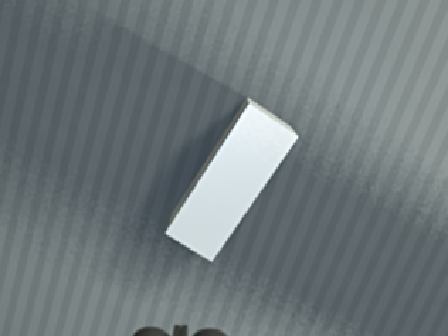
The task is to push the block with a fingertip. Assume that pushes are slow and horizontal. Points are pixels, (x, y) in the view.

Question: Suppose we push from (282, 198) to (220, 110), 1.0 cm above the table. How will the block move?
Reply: It slides, and turns counterclockwise by about 50° (seen from above).
